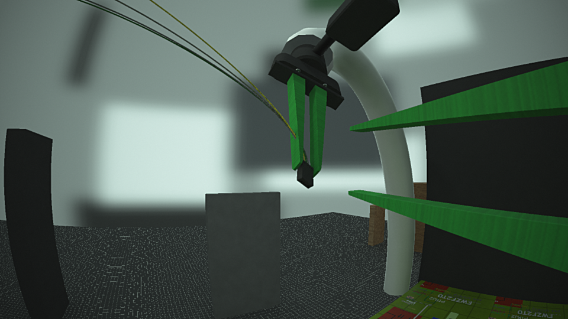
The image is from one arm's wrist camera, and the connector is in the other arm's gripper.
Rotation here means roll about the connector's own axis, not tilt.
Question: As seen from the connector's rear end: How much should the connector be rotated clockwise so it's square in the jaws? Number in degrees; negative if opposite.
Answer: 17

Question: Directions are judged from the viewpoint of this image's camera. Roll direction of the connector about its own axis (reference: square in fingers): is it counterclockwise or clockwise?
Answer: clockwise
